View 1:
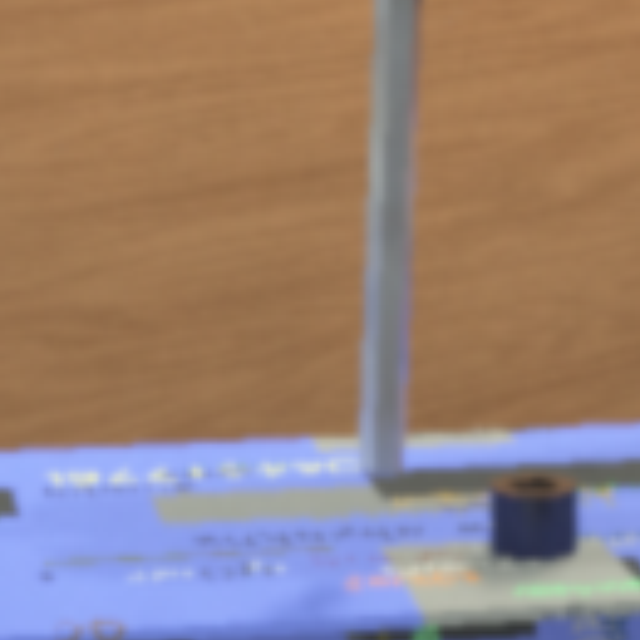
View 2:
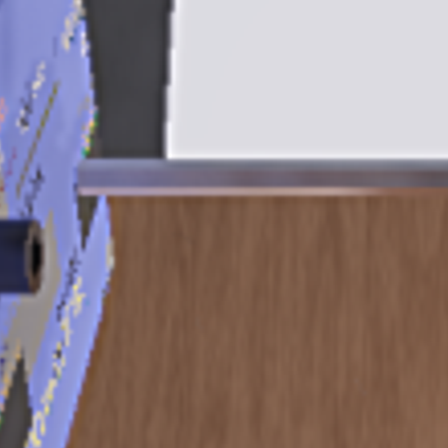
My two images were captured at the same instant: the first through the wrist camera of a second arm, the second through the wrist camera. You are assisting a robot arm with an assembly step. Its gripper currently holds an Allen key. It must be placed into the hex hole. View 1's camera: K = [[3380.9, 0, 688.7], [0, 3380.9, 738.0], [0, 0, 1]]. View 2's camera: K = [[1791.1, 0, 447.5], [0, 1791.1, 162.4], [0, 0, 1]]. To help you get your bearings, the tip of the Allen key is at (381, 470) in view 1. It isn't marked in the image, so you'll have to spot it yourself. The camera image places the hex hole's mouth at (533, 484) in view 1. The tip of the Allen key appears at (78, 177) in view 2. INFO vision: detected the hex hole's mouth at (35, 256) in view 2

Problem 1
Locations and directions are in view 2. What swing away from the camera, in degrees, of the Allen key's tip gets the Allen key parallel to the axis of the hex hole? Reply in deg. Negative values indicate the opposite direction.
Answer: -3
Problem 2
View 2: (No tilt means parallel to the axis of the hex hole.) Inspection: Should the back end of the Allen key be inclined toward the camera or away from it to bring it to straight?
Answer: The back end should be inclined 3° away from the camera.
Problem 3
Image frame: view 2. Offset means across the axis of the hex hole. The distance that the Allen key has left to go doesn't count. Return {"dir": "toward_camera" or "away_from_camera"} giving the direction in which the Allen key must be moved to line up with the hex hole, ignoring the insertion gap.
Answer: {"dir": "toward_camera"}
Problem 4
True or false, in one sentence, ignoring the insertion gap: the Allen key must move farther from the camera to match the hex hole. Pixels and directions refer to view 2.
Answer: False, it must not move farther from the camera.
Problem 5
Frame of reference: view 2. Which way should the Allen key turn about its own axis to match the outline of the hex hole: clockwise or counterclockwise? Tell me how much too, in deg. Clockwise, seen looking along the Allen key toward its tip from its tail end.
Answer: Hard to tell from this view: somewhere between 20 deg clockwise and 8 deg counterclockwise. I'd look again from closer, or from another side.
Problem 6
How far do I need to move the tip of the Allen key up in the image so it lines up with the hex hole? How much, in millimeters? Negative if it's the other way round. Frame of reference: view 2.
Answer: -7.1
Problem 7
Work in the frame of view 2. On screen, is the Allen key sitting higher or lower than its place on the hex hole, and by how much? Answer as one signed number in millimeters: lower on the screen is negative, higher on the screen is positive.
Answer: +7.1 mm
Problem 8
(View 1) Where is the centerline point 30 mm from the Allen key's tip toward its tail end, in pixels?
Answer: (396, 61)
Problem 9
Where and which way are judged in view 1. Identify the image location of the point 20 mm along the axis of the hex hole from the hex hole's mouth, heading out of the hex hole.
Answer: (534, 219)
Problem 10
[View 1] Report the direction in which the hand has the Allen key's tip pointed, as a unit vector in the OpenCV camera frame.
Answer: [-0.07, 0.94, 0.33]
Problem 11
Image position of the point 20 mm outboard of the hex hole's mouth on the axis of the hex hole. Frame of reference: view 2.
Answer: (266, 256)
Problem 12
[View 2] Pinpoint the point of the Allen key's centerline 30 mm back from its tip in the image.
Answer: (404, 177)
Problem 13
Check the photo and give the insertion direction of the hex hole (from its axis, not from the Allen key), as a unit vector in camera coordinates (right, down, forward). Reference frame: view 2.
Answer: [-1.00, 0.00, 0.00]
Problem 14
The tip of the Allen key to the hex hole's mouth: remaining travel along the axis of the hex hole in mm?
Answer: 1.8 mm
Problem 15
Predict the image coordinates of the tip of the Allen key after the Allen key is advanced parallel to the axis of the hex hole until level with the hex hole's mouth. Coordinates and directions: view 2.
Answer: (59, 177)
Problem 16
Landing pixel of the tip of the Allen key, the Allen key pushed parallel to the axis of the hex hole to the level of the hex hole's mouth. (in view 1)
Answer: (381, 494)
